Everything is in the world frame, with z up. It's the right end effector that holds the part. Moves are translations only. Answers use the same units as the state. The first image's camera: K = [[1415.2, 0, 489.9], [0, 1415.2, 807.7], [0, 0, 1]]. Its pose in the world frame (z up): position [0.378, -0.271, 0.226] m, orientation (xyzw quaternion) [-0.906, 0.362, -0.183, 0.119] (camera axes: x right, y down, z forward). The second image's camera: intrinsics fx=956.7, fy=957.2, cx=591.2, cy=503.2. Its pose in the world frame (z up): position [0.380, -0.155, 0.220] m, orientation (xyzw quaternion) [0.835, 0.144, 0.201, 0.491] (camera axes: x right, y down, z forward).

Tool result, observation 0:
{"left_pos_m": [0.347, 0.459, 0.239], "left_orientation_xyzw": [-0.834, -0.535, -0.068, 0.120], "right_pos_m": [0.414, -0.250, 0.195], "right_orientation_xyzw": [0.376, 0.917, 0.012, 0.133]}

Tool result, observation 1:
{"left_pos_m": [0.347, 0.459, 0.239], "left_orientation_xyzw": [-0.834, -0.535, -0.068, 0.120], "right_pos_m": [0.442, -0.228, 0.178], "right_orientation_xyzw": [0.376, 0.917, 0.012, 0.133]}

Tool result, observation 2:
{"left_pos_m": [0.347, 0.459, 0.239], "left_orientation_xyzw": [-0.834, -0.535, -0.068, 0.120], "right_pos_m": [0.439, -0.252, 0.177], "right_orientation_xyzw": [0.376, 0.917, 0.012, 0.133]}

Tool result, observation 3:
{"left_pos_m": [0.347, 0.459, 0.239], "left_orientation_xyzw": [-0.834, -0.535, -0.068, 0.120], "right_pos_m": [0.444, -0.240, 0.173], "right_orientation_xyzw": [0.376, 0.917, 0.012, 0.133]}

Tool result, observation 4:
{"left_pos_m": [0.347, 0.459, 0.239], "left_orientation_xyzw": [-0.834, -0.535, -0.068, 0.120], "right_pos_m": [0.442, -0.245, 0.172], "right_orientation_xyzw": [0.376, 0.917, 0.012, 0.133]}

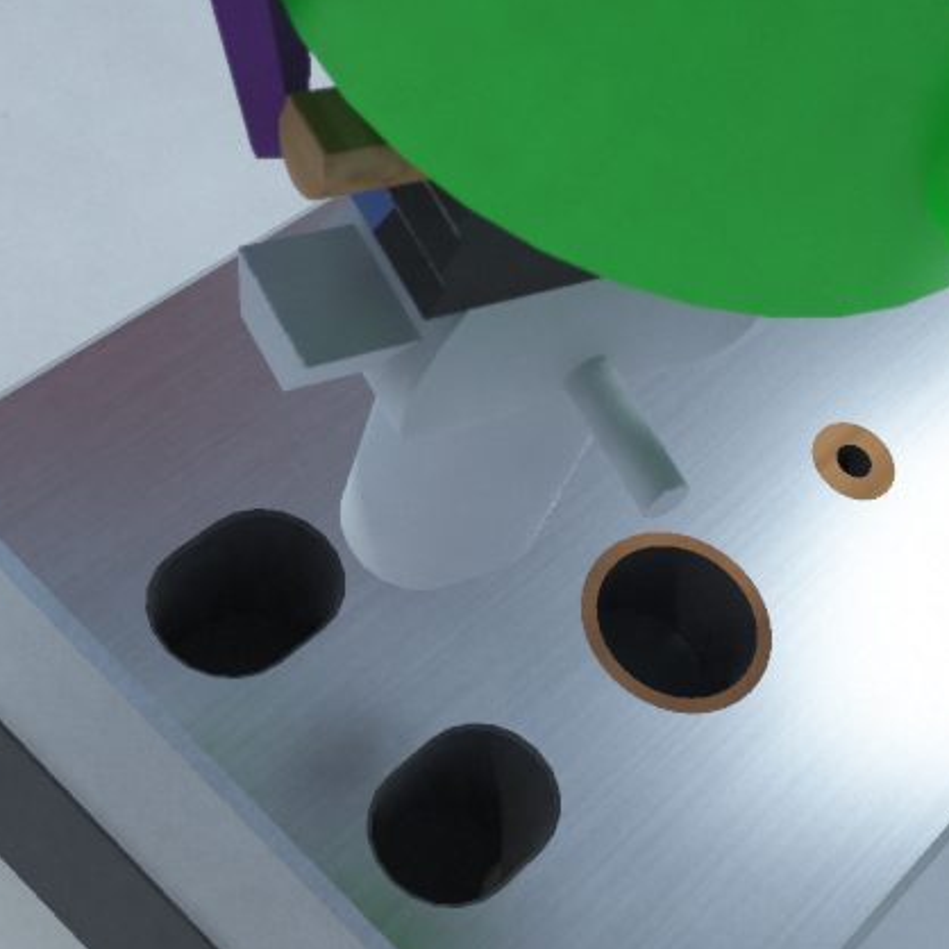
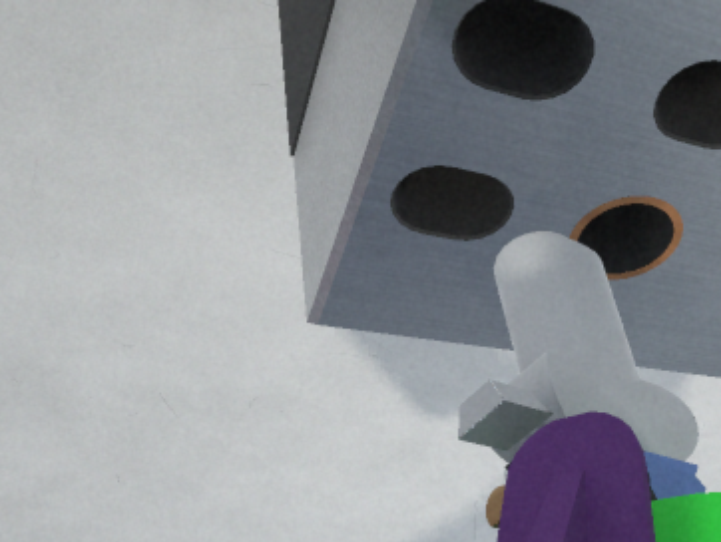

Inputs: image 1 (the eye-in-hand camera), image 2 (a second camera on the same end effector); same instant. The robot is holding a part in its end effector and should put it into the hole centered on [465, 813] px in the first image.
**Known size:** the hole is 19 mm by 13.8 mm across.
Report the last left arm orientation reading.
[-0.834, -0.535, -0.068, 0.120]
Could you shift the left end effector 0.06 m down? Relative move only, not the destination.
[0.000, 0.000, -0.060]
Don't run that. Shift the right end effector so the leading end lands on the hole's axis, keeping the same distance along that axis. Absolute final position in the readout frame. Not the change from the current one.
[0.437, -0.261, 0.172]
